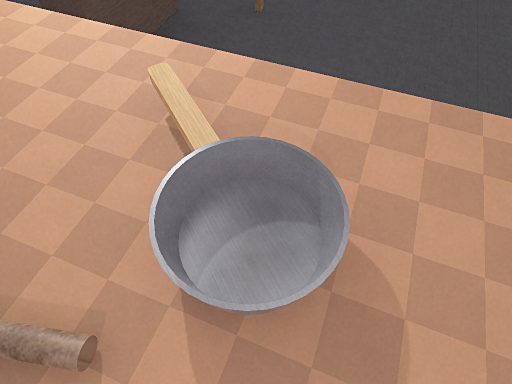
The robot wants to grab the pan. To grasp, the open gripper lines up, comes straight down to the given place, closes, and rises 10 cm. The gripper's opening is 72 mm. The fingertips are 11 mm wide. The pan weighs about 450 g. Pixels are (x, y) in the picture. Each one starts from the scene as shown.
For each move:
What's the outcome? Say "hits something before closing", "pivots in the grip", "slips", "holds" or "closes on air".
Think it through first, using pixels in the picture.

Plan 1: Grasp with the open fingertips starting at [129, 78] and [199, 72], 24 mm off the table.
Way in: clear.
The fingers overlap it by 16 mm from their tips.
They meet a corner or a slope.
That's too steep for friction to hold.
Answer: slips

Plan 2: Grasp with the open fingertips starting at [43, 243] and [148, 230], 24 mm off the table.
Way in: a finger hits the pan at [150, 218].
Answer: hits something before closing
